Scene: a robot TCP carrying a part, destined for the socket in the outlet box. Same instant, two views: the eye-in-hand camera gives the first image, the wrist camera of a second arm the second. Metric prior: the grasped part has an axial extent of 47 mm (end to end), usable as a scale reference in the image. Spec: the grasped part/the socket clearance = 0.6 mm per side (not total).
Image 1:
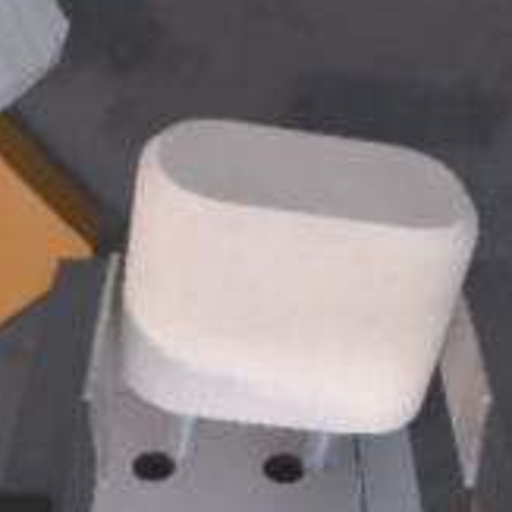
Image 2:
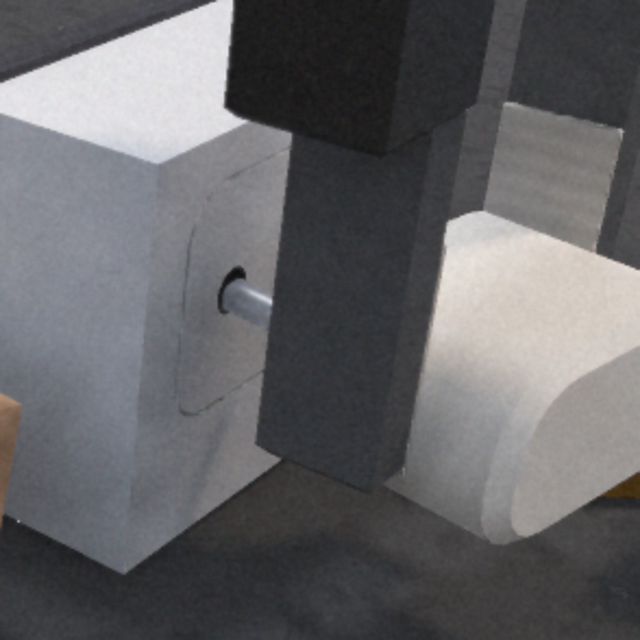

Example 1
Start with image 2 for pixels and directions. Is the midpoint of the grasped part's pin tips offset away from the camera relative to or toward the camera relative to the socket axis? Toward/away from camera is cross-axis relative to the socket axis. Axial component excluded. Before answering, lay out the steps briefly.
Image 2: tip at (282, 273), socket at (272, 266)
Image 1: tip at (249, 458), socket at (218, 467)
Let g be the gap along the axis, d the offset away from image 2's camera, and s the offset downward in image 2
s ≈ 0.3 mm
In image 2 it looks 1.5 mm out along the axis: 0.9 g + 0.44 d = 1.5
In image 1 it looks 4.4 mm across the axis (right is positive): -0.86 d + 0.51 s = 4.4
Solving: g = 4.1 mm, d = -4.9 mm
Answer: Toward
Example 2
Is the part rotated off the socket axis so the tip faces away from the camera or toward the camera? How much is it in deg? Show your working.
If it were straight, the part would be seen about 64° from end-on
It's seen about 56° from end-on
Its back end leans 64 - 56 = 8° toward the camera, so its tip points away from the camera
Answer: Away, 8°
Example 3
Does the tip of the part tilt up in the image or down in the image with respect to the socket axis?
Up
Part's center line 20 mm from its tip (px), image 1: (274, 351)
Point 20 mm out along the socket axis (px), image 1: (216, 363)
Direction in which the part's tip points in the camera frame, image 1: [-0.19, 0.89, 0.42]
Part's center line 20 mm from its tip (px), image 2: (410, 331)
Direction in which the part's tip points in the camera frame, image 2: [-0.63, -0.43, 0.65]
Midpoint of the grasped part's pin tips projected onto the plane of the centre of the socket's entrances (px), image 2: (255, 263)
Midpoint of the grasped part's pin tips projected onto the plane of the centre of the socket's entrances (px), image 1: (249, 478)
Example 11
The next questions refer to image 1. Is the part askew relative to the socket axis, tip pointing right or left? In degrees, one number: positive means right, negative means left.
-9
